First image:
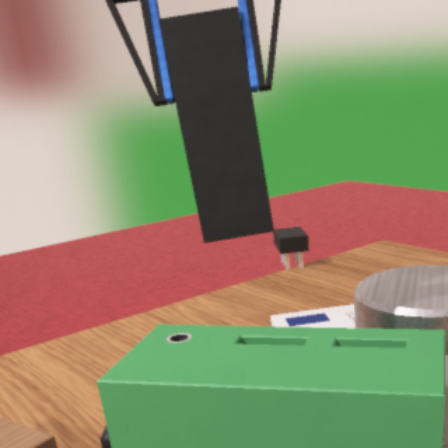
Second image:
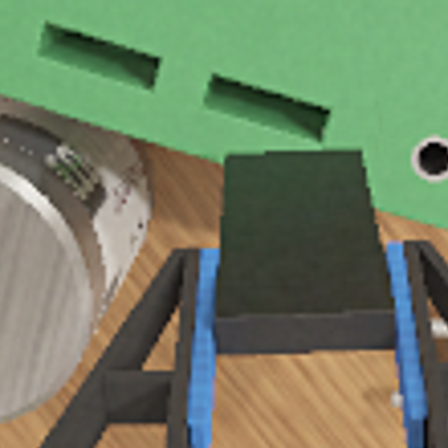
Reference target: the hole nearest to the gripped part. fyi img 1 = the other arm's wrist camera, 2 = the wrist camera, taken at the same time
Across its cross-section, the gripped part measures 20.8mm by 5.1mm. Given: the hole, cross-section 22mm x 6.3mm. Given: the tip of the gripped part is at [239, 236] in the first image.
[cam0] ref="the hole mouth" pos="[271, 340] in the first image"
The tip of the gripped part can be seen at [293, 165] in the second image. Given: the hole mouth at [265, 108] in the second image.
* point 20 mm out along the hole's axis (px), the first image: [266, 279]
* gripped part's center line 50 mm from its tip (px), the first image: [204, 47]
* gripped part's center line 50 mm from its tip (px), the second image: [304, 306]
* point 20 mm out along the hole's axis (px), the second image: [255, 135]
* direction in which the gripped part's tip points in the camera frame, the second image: [-0.05, -0.19, 0.98]
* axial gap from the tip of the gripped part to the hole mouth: 33 mm
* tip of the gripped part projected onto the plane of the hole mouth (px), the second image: [304, 118]
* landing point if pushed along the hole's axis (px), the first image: [249, 340]

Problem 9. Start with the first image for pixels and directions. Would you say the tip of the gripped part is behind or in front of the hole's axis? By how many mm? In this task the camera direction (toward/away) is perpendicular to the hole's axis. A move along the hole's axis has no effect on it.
behind, 2 mm

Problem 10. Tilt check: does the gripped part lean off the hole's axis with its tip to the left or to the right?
right

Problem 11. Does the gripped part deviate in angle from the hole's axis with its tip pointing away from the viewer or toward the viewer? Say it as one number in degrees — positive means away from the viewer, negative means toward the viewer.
-5

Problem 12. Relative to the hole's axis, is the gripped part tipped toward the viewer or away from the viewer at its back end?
away

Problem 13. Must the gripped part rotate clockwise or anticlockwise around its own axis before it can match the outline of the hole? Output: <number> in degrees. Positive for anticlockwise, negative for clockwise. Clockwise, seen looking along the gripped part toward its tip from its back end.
-18

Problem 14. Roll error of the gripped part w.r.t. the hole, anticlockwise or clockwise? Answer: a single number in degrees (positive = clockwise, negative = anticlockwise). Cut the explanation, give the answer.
-18

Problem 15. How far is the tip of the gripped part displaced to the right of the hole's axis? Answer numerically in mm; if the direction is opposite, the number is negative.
-7

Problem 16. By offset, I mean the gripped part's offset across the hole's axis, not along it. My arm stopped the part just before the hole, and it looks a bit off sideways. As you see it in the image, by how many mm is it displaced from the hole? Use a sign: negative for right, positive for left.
+7 mm
